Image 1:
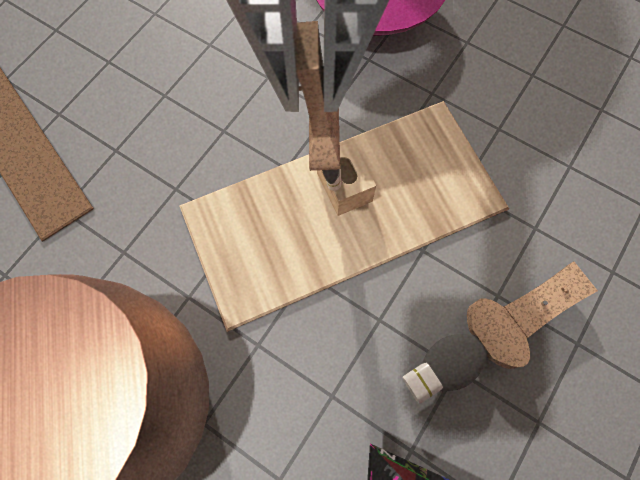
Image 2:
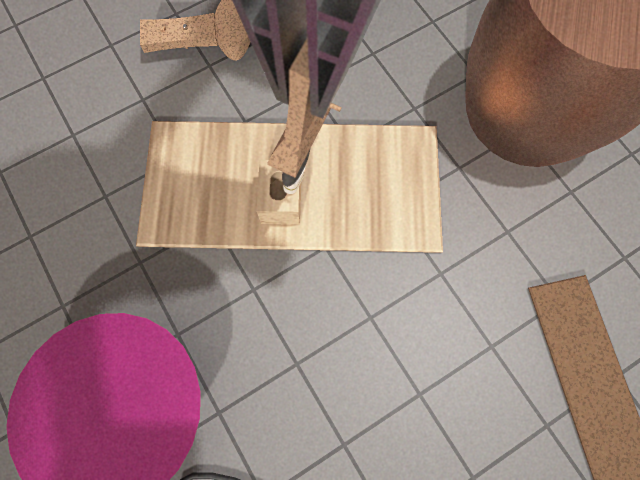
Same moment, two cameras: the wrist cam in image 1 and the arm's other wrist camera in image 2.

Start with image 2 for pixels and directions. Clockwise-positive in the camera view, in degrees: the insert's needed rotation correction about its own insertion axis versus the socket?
-23.2°
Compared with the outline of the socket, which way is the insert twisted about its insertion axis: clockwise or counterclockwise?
It's twisted clockwise.
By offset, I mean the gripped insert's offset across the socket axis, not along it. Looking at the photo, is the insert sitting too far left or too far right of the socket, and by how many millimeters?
Too far right, 5.5 mm
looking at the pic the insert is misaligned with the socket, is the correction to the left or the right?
to the left
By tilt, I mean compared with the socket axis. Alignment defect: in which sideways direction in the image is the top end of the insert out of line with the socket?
Right
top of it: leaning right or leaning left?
right
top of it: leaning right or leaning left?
right
